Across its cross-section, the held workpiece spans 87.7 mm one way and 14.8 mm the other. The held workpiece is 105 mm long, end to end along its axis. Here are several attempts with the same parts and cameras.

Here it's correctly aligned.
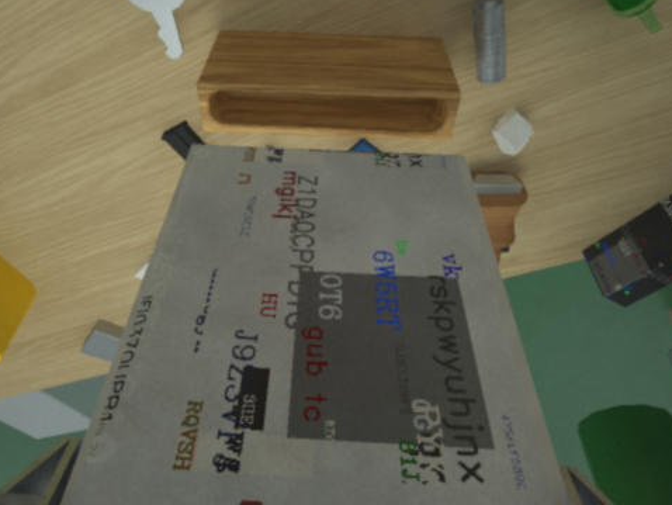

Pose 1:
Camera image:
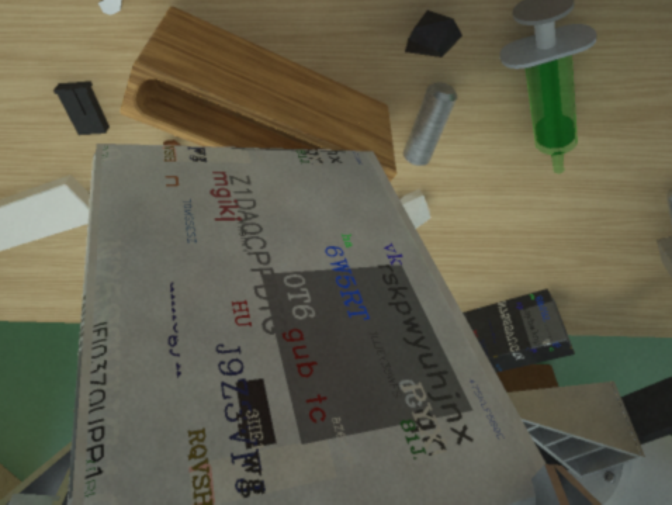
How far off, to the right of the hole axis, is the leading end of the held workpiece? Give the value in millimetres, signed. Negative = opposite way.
-5
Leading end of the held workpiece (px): (243, 163)

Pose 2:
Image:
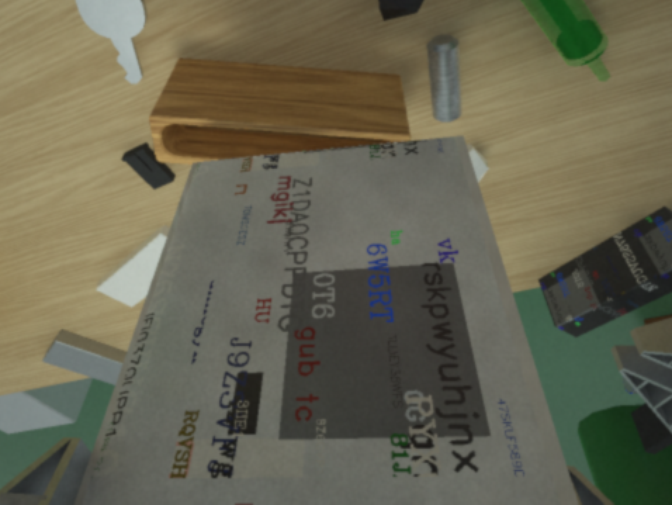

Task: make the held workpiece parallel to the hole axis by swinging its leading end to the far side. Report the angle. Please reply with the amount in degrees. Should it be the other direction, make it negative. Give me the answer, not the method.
0

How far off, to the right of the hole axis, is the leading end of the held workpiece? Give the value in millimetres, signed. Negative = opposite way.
16
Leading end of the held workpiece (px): (324, 164)

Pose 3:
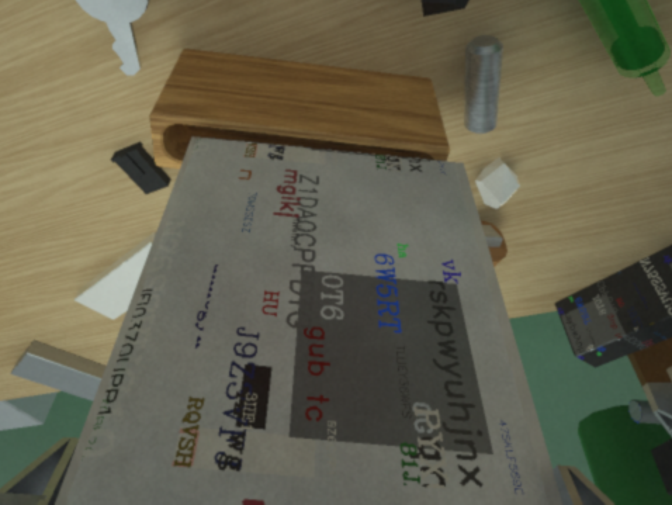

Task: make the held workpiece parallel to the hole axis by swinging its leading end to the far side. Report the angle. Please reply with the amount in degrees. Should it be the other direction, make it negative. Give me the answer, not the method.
0

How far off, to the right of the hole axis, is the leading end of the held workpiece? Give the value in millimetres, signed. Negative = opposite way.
9
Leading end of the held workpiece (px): (324, 164)

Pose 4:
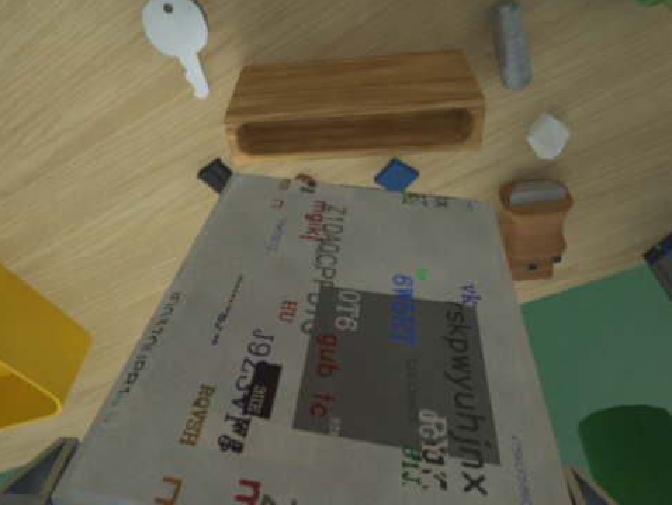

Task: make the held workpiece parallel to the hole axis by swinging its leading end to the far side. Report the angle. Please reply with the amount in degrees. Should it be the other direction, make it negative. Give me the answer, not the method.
-7

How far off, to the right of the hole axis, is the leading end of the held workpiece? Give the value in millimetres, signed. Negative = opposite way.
0
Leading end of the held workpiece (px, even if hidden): (355, 201)
